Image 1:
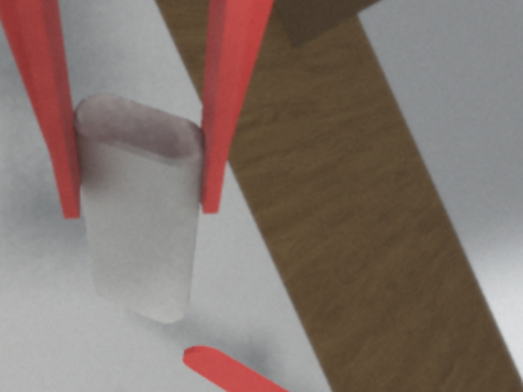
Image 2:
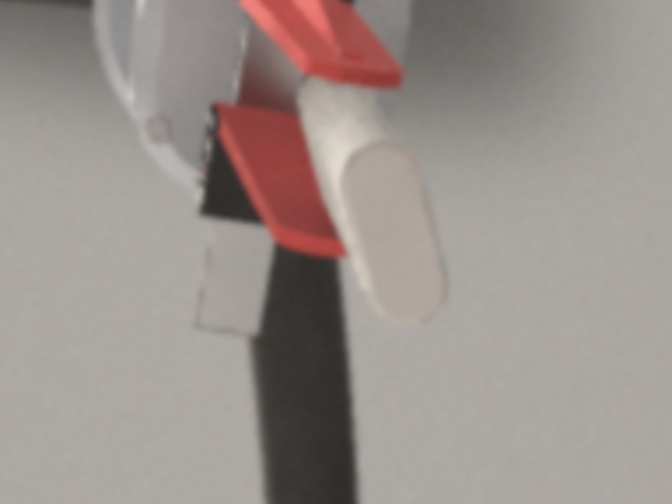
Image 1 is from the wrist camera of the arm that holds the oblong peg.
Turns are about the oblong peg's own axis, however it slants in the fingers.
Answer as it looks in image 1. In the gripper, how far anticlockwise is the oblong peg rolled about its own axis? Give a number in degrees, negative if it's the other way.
-26
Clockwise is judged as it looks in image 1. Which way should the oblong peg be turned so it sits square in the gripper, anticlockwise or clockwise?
anticlockwise
